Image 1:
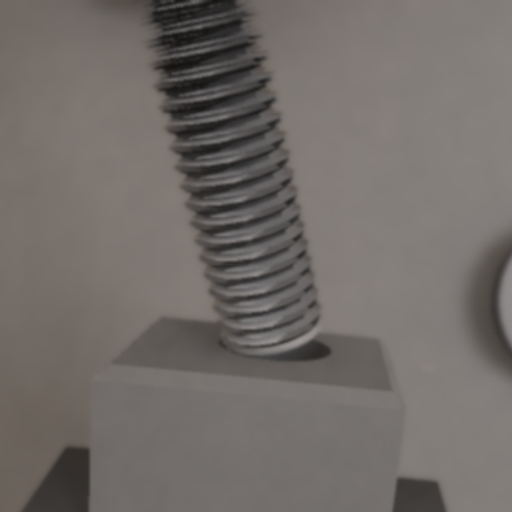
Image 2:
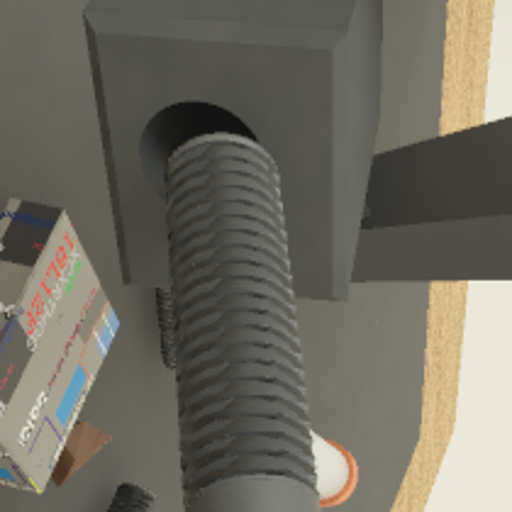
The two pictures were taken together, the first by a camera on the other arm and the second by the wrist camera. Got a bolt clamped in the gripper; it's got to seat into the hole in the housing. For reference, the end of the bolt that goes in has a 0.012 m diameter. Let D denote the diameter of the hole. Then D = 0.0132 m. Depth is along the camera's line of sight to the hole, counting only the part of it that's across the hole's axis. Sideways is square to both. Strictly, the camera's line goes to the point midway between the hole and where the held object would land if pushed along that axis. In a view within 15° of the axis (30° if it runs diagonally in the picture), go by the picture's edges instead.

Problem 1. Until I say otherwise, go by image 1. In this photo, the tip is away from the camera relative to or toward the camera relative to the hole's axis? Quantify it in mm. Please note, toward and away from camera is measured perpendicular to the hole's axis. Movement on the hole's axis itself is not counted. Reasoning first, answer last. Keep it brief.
Image 1: tip at [273, 333], hole at [275, 345]
Image 2: tip at [221, 174], hole at [202, 162]
Let g be the gap along the axis, d the offset away from image 1's camera, and s the offset to the right in image 1
s ≈ -0.3 mm
In image 1 it looks 1.4 mm out along the axis: 0.97 g + 0.25 d = 1.4
In image 2 it looks 2.1 mm across the axis (right is positive): -0.89 d - 0.45 s = 2.1
Solving: g = 2.0 mm, d = -2.2 mm
Final answer: Toward, 2.2 mm
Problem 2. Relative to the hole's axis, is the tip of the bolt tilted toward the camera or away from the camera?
Away
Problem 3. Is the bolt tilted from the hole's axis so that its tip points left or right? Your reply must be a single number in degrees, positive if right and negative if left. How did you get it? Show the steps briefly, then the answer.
Tip at [273, 333]
30 mm back along its center line: [206, 51]
If it were straight, that would be at [297, 49]
The difference has a component of 86.8 px left
At about 10.24 px/mm, that's 86.8 / 10.24 = 8.5 mm
Its rear end leans asin(8.5 / 30) = 16° that way, so its tip points right
Final answer: 16
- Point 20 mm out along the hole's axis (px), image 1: [290, 170]
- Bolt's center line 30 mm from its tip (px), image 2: [243, 411]
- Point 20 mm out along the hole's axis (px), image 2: [161, 264]
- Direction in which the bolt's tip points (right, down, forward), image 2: [-0.15, -0.86, 0.49]
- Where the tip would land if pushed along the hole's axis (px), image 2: [224, 165]
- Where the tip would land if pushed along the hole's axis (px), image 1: [272, 350]
